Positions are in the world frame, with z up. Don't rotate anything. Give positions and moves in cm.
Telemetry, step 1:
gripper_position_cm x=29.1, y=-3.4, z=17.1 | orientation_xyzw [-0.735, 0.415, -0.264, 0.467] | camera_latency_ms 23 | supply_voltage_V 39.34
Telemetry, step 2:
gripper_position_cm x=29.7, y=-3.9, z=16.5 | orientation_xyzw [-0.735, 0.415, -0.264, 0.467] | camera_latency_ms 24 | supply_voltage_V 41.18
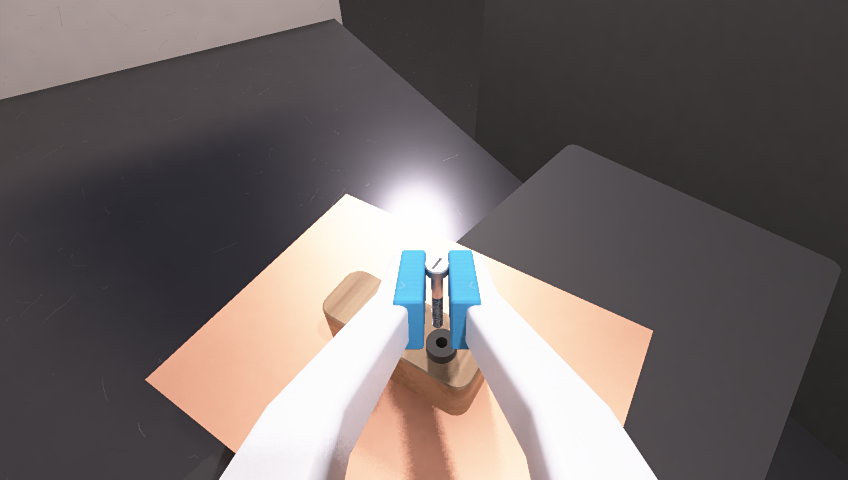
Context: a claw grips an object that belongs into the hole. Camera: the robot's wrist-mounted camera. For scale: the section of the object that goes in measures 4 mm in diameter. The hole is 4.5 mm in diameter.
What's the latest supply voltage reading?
41.18 V
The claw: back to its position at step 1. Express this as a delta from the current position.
x=-0.6, y=0.5, z=0.6
